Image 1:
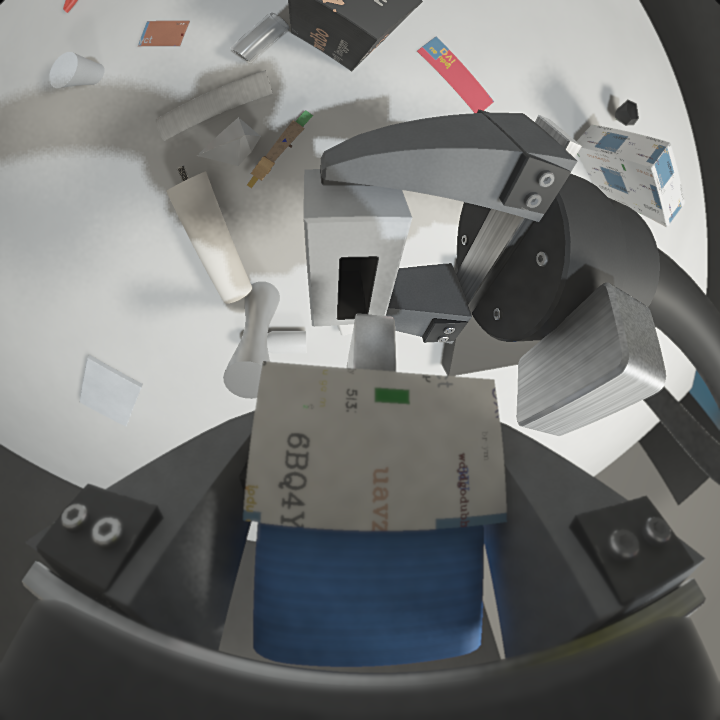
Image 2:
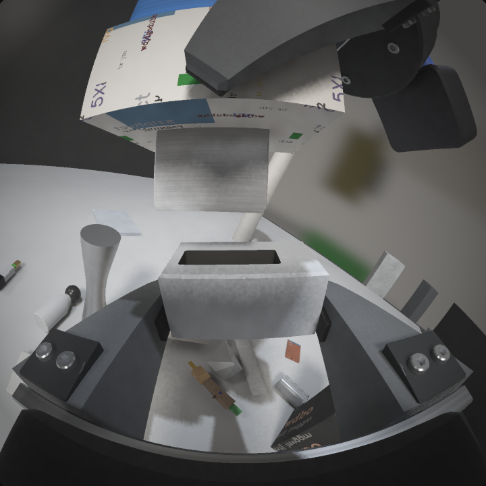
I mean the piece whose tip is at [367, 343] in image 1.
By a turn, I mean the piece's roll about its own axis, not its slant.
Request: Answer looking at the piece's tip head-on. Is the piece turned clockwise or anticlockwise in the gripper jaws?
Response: Anticlockwise
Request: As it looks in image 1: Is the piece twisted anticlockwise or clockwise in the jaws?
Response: Clockwise
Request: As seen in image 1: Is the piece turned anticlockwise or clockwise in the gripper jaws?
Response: Clockwise
